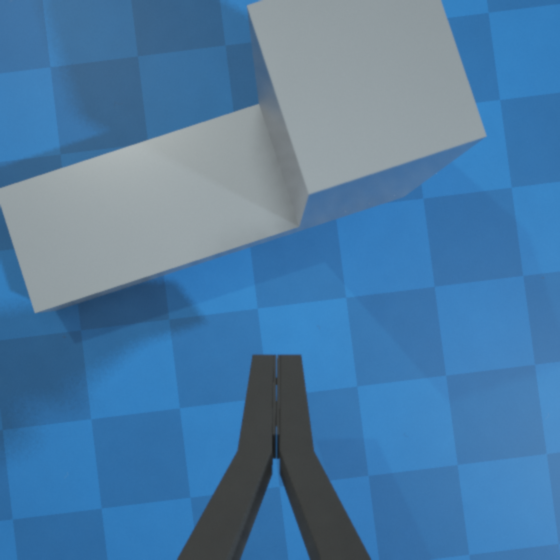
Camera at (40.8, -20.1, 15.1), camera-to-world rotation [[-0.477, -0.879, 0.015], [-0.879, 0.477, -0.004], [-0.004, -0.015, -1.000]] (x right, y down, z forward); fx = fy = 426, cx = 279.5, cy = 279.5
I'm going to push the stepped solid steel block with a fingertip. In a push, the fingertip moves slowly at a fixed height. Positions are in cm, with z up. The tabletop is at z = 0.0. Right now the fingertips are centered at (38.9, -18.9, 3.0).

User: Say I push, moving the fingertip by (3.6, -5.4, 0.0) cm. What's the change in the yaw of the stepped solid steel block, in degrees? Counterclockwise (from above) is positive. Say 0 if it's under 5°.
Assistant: 11
